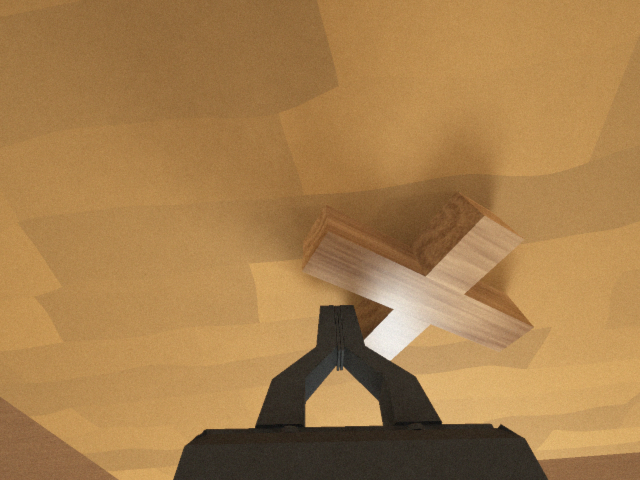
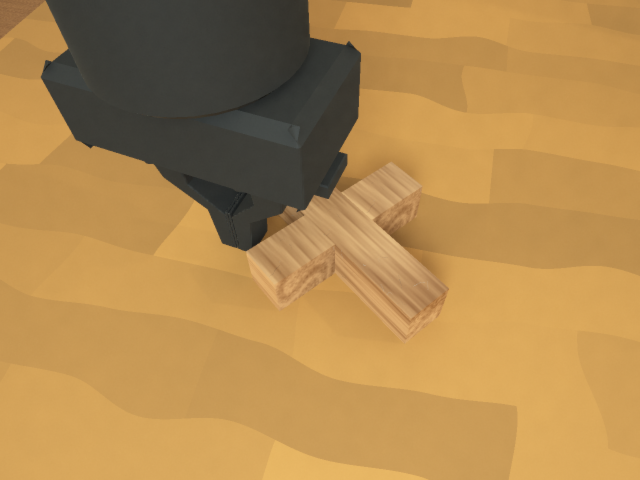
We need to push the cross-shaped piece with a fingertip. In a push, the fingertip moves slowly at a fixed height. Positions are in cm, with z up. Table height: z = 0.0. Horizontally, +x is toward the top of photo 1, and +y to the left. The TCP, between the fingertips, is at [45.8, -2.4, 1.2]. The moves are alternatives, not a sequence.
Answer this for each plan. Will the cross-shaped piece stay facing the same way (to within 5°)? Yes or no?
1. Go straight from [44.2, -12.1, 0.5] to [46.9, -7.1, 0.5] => Yes
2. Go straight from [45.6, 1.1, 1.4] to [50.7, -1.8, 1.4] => No
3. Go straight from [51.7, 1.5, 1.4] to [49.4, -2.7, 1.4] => Yes
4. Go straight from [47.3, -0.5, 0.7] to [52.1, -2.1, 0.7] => No
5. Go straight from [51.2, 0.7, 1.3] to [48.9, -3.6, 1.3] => Yes
